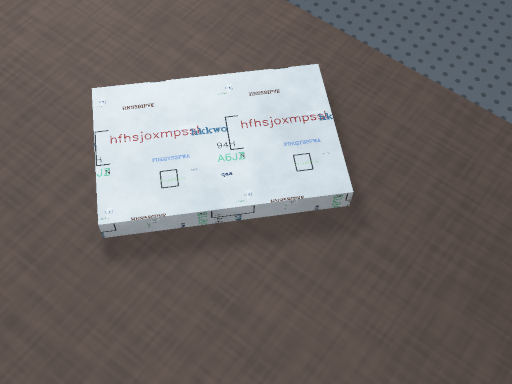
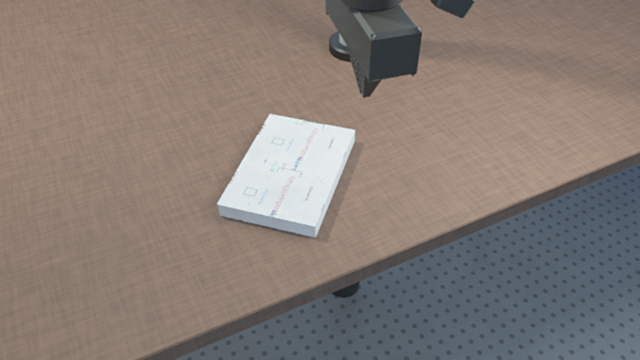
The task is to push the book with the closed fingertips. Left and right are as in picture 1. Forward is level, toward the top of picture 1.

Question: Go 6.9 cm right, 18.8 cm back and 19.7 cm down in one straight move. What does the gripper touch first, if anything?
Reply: The book
